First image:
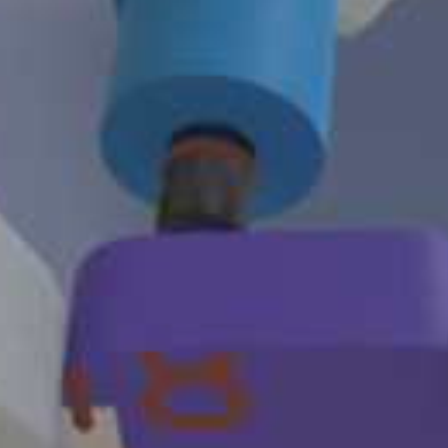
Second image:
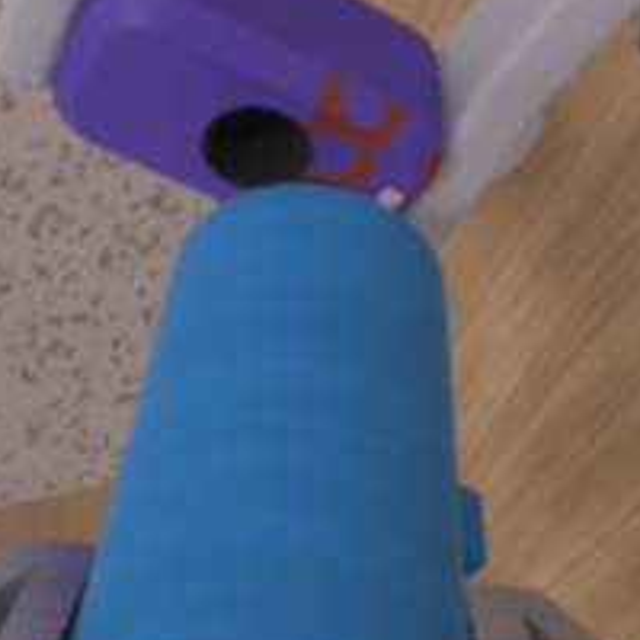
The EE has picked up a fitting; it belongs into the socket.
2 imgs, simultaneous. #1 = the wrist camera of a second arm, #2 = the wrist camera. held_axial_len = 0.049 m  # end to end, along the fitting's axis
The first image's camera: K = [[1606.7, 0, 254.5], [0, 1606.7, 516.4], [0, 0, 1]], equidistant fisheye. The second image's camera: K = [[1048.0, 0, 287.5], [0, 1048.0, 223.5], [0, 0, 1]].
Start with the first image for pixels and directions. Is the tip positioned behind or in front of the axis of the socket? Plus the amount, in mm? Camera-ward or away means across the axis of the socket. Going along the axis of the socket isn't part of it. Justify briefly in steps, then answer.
The first image: tip at x=199, y=239, socket at x=265, y=290
The second image: tip at x=315, y=218, socket at x=256, y=150
Let g be the gap along the axis, d the offset away from the first image's camera, and s the offset to the right in the first image
s ≈ -6.4 mm
In the first image it looks 4.8 mm out along the axis: 0.72 g - 0.69 d - 0.02 s = 4.8
In the second image it looks 5.3 mm out along the axis: 0.67 g + 0.71 d - 0.21 s = 5.3
Solving: g = 6.2 mm, d = -0.3 mm
Final answer: 0.3 mm in front
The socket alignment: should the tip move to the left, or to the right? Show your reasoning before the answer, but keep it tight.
Tip at x=199, y=239, socket at x=265, y=290
Gap along the axis ≈ 6.2 mm
Pushed straight in, it lands at x=197, y=285
Its miss has a component of 68.3 px to the left
Scale that way ≈ 10.74 px/mm
Offset = 68.3 / 10.74 = 6.4 mm
Final answer: Right
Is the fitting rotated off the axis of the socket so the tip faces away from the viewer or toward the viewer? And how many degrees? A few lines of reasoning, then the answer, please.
Tip at x=199, y=239
30 mm back along its center line: x=229, y=20
If it were straight, that would be at x=211, y=47
The difference has a component of 30.1 px toward the viewer
At about 7.29 px/mm, that's 30.1 / 7.29 = 4.1 mm
Its rear end leans asin(4.1 / 30) = 8° that way, so its tip points away from the viewer
Final answer: 8 degrees away
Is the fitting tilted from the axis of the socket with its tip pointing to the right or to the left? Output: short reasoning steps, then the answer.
Tip at x=199, y=239
30 mm back along its center line: x=229, y=20
If it were straight, that would be at x=211, y=47
The difference has a component of 17.7 px to the right
At about 9.29 px/mm, that's 17.7 / 9.29 = 1.9 mm
Its rear end leans asin(1.9 / 30) = 4° that way, so its tip points to the left
Final answer: Left
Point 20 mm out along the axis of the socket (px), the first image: x=267, y=149
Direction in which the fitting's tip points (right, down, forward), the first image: [-0.08, 0.88, -0.46]
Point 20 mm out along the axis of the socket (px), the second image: x=231, y=314
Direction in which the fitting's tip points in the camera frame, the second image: [0.08, -0.60, 0.80]
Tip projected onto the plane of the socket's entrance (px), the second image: x=319, y=172
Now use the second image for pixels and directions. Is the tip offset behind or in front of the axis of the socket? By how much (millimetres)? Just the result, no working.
1.8 mm behind
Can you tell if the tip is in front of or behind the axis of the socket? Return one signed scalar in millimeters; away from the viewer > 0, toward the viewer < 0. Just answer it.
1.8
